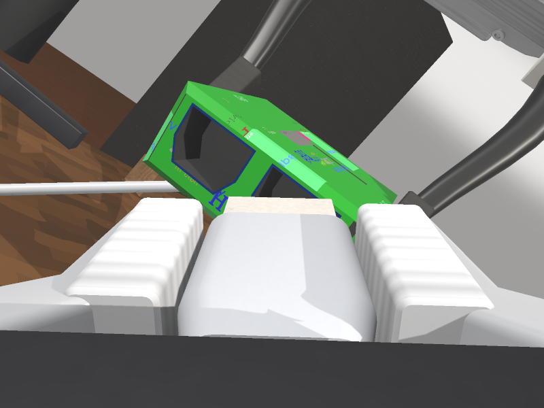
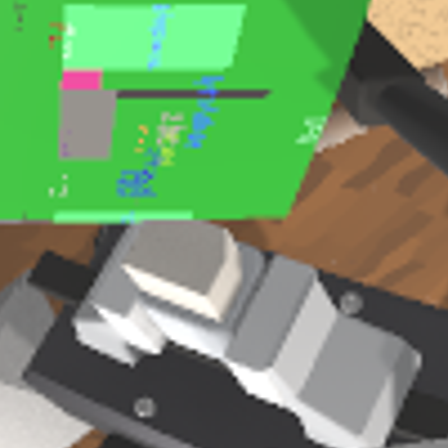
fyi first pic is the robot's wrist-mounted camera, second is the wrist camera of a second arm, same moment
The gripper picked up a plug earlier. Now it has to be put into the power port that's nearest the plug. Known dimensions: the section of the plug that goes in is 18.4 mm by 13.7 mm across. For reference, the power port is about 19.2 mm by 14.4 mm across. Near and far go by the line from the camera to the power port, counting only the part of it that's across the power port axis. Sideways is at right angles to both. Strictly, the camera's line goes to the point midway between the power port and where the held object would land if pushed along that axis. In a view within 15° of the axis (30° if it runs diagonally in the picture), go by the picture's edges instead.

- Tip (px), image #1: [279, 231]
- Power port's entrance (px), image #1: [287, 215]
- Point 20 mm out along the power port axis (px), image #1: [258, 230]
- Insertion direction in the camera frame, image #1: [0.32, -0.13, 0.94]
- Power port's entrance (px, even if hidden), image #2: [171, 168]
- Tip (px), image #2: [179, 249]
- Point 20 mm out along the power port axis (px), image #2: [159, 222]
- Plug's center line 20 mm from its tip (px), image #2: [204, 286]
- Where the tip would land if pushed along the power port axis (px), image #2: [196, 187]
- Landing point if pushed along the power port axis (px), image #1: [310, 212]

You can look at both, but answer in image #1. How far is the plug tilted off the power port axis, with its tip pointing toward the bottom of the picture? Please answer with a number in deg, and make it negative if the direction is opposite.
-20

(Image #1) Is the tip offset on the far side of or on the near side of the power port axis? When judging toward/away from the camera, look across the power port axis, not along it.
Near side

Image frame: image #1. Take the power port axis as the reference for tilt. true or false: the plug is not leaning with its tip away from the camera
false

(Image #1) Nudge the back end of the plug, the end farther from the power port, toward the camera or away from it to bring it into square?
Away from it

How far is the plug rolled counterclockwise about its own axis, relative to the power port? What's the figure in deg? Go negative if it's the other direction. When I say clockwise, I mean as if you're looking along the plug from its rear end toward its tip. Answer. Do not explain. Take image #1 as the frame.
32

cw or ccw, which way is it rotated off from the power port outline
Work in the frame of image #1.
ccw

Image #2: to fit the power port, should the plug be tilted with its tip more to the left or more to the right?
right

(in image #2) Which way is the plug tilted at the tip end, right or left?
Left

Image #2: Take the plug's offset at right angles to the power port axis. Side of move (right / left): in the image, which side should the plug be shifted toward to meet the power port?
Left

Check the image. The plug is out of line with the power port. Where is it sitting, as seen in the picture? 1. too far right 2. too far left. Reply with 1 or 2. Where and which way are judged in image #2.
1
